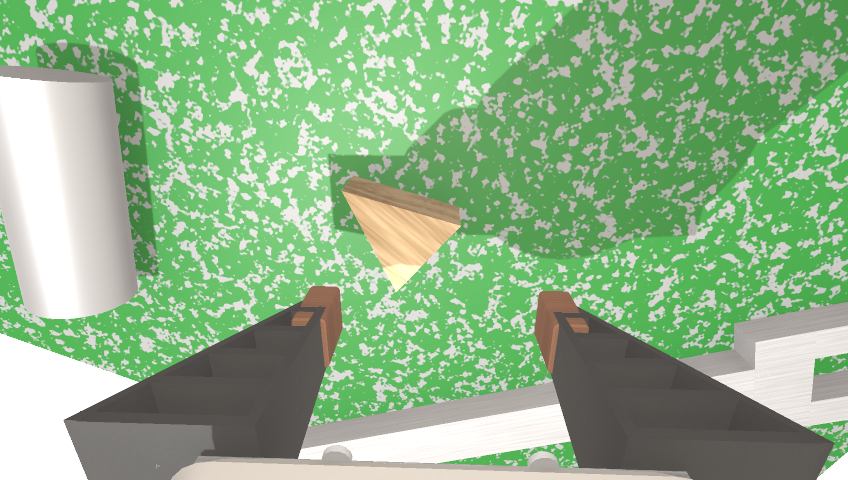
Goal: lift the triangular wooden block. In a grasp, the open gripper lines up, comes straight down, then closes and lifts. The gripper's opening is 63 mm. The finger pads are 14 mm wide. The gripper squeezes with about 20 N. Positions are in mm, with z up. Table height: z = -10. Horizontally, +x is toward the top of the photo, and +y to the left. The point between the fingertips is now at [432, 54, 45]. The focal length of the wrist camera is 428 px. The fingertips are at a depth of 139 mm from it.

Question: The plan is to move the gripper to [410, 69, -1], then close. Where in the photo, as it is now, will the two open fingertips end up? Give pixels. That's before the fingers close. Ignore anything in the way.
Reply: [332, 297] and [475, 300]

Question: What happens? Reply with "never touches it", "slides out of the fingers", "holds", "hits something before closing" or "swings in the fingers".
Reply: never touches it
